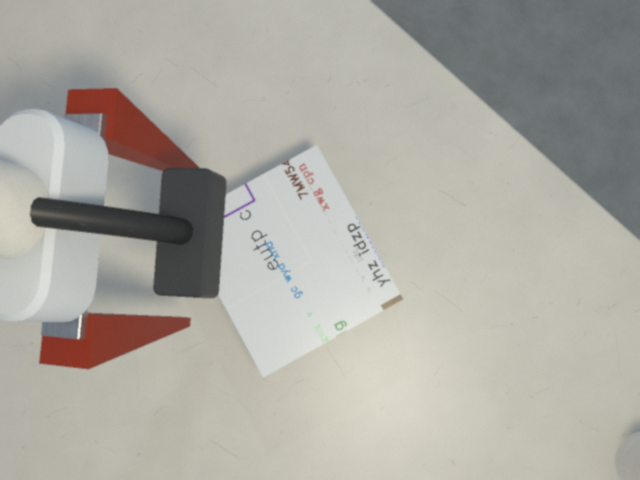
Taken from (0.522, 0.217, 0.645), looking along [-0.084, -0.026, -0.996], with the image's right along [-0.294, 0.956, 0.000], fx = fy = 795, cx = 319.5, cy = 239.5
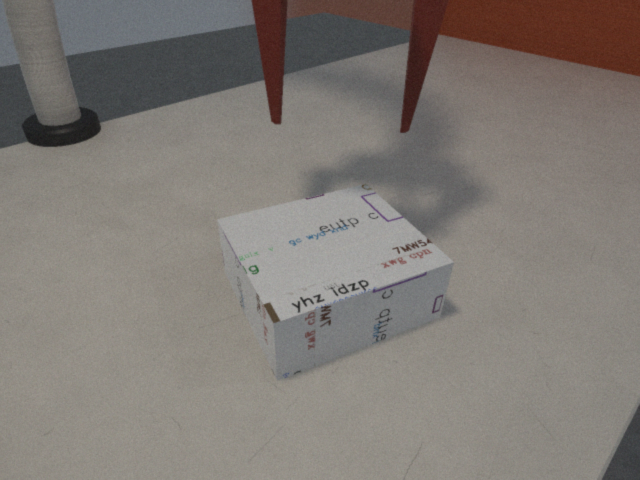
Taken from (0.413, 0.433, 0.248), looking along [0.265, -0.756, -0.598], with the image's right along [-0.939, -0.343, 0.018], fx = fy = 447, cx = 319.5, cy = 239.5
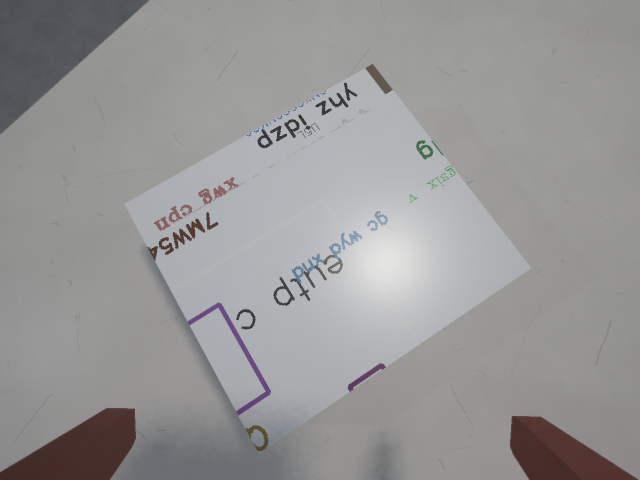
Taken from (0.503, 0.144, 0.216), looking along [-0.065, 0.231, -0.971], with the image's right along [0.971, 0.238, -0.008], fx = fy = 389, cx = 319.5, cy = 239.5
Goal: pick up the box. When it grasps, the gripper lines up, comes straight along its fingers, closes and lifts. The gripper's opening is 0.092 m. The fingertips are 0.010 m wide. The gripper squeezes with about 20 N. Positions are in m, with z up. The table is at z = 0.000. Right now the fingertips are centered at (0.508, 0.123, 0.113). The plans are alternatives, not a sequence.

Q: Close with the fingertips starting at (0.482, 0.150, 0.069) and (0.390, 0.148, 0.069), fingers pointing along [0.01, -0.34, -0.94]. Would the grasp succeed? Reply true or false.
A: false

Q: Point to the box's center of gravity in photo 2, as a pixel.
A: (327, 268)

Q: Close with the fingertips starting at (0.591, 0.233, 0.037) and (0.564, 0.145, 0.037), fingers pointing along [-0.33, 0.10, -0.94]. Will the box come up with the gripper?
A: No.

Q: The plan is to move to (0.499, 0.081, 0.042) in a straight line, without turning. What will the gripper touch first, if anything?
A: Nothing

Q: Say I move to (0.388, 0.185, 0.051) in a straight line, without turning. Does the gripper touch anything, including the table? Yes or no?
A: Yes
